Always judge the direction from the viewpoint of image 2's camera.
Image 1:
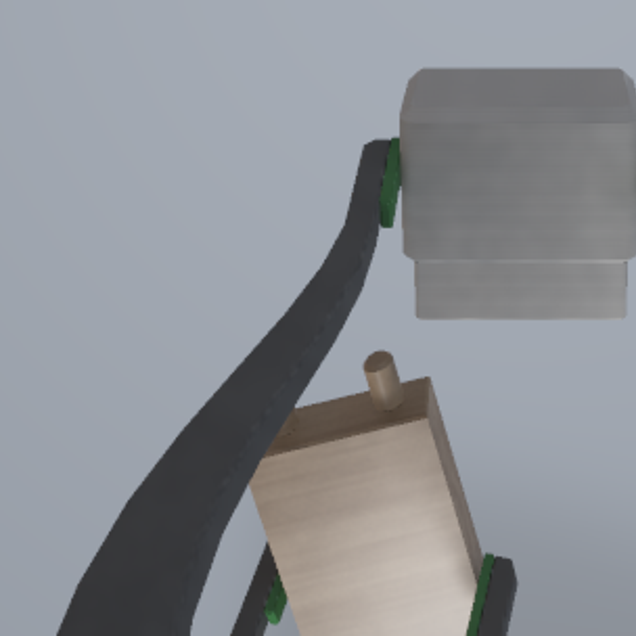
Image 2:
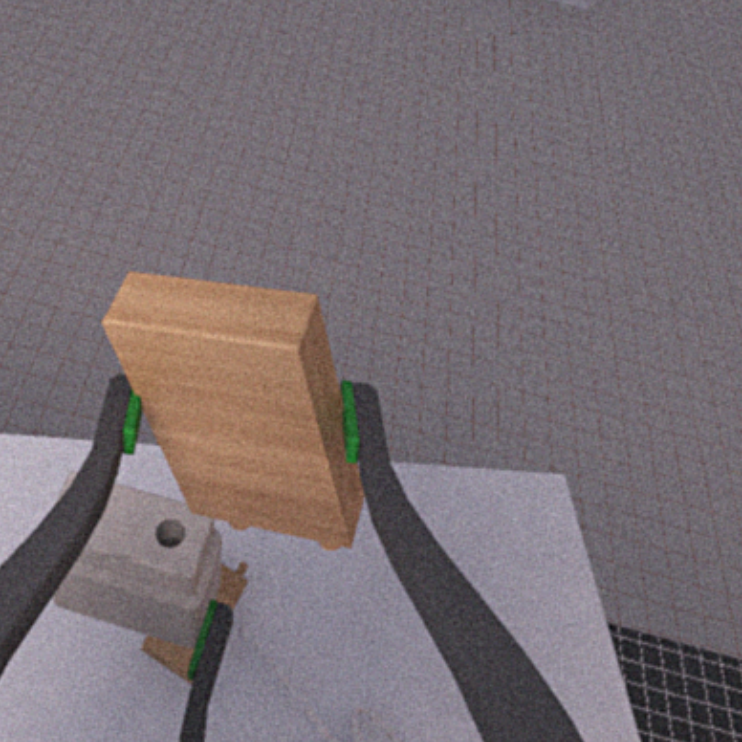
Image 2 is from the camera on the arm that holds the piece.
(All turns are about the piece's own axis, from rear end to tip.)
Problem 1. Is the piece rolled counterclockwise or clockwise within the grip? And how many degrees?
Clockwise, 17°
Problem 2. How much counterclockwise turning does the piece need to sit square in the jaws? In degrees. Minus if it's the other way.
17
